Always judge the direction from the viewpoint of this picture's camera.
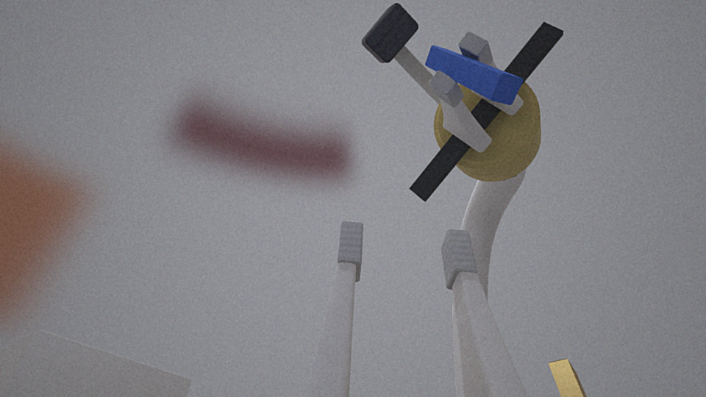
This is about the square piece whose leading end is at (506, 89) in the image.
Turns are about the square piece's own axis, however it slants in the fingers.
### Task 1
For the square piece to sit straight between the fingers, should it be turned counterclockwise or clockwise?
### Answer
clockwise
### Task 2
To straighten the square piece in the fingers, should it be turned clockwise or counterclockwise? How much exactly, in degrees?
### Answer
24° clockwise
